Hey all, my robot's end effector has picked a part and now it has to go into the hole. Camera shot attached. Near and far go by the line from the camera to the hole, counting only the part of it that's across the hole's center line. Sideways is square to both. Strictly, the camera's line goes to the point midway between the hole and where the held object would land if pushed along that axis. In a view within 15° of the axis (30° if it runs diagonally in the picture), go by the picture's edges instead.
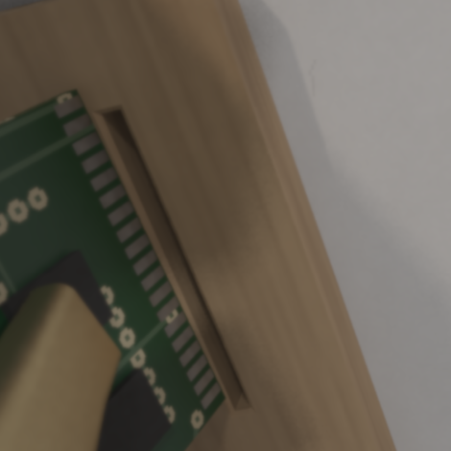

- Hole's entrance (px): (181, 276)
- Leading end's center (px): (153, 256)
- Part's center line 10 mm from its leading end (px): (94, 305)
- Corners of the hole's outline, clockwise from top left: (99, 115), (118, 110), (250, 410), (233, 414)
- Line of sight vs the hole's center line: 34.5°
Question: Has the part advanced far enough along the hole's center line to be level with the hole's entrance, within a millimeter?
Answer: Yes
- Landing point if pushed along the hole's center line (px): (155, 252)
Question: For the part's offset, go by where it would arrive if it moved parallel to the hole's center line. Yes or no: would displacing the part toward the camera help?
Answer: No
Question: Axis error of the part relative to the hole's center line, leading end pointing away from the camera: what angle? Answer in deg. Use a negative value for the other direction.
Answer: -11.3
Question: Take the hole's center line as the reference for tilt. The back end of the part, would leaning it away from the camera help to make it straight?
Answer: No
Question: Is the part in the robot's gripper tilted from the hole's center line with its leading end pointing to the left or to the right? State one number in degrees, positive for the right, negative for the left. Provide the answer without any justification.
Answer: 10.9
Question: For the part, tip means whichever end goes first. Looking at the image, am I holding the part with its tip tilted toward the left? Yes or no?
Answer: No
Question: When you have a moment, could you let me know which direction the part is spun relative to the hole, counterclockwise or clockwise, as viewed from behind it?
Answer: Counterclockwise
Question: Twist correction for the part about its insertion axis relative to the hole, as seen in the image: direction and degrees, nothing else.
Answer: clockwise 2.7°
